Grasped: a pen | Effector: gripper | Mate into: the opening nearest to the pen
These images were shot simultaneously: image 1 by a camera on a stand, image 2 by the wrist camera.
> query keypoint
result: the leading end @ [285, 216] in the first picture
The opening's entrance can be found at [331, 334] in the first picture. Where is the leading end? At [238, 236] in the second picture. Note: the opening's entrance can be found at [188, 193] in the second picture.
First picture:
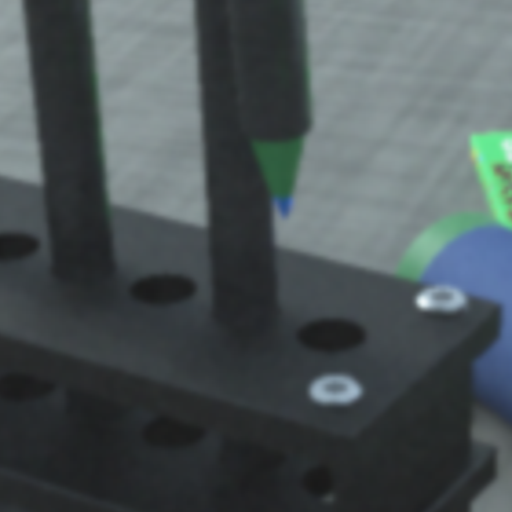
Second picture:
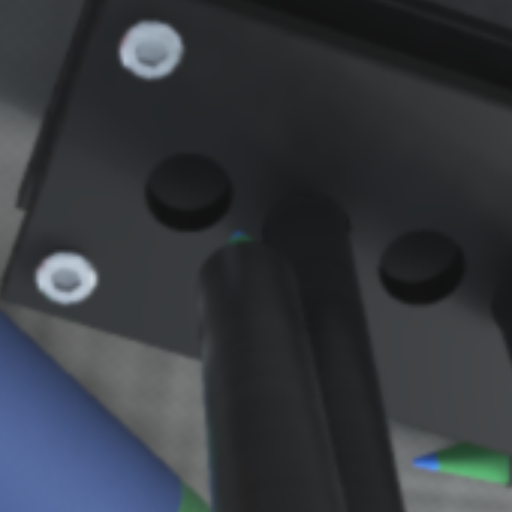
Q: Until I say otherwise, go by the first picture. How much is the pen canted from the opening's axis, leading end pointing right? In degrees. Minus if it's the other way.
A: 2

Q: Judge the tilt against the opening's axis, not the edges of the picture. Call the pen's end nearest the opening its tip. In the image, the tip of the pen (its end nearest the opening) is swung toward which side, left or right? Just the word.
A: right

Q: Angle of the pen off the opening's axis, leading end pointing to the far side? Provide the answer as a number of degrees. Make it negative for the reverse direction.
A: 6

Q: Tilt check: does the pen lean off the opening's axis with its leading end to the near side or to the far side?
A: far side

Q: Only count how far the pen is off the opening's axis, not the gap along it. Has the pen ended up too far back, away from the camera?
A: No

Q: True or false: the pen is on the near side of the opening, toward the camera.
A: True
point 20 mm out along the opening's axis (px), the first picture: [327, 179]
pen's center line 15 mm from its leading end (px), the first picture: [274, 97]
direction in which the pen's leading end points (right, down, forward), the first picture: [0.04, 0.74, 0.67]
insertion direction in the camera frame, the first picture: [0.00, 0.81, 0.59]
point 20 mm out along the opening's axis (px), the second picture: [190, 293]
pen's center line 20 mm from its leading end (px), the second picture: [251, 328]
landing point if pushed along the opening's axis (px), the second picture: [232, 155]
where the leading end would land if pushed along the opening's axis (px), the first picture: [290, 348]

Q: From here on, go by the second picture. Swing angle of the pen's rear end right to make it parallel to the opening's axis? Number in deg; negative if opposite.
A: -1

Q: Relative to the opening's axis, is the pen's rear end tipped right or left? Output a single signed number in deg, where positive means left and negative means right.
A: -1
